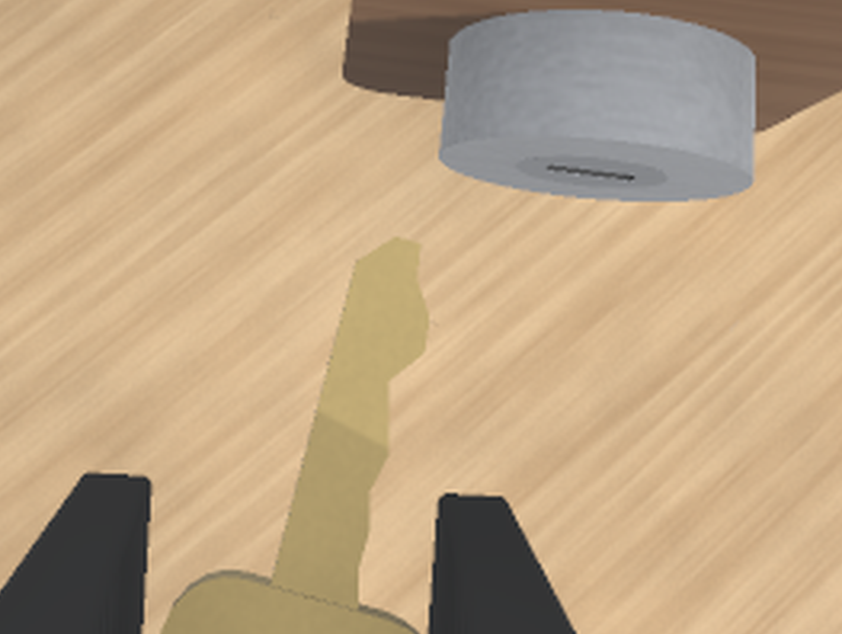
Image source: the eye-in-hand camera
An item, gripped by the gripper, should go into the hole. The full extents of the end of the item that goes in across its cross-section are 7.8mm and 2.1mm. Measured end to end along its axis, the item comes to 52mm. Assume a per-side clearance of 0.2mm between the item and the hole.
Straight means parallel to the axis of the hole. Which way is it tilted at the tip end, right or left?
right
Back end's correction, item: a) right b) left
a
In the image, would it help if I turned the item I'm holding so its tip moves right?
No
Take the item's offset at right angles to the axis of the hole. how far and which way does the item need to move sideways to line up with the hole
16 mm right
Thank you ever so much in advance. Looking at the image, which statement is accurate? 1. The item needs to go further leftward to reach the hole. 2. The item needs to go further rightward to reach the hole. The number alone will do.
2
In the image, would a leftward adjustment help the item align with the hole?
No
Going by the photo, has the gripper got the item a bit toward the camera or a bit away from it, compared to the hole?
A bit toward the camera, 5 mm.
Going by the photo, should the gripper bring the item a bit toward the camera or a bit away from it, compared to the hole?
A bit away from the camera, 5 mm.
